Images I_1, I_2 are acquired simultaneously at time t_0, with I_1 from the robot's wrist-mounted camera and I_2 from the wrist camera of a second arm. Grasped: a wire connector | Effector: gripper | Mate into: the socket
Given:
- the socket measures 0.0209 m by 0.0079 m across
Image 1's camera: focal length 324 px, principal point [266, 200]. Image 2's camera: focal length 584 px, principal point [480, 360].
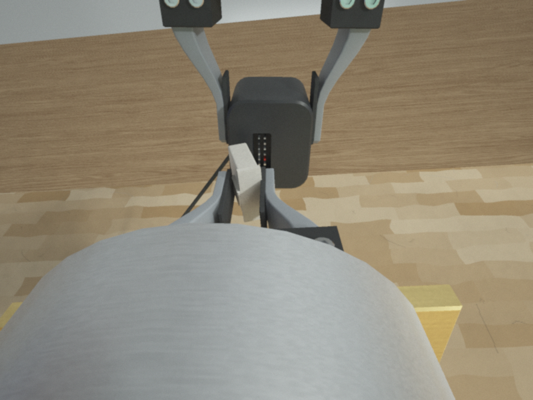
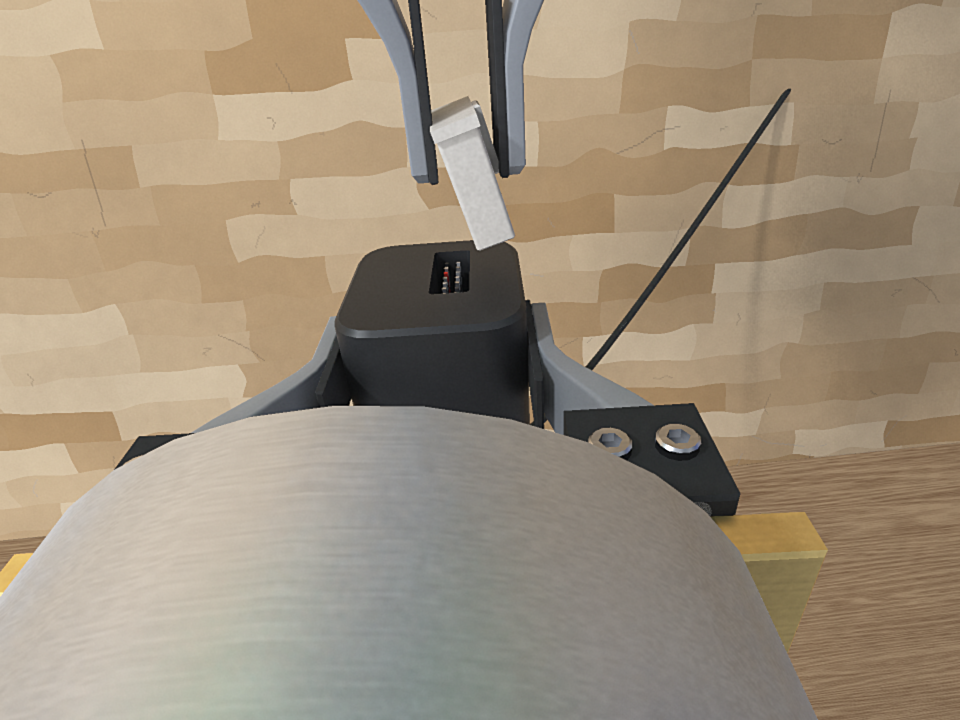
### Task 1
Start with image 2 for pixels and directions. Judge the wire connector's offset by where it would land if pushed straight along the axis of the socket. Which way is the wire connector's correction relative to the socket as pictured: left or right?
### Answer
Left
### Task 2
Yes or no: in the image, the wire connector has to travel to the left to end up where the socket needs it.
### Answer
Yes
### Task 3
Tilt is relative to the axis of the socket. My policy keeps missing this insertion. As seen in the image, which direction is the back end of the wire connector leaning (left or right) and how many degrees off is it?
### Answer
Left, 15.4 degrees
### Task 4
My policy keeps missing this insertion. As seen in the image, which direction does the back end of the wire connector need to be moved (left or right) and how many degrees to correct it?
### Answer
Right, 15.4 degrees
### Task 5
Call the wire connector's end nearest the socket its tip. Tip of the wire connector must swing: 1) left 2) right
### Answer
1
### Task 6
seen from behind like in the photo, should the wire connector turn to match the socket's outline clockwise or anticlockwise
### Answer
clockwise
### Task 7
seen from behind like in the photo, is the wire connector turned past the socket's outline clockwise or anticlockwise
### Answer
anticlockwise
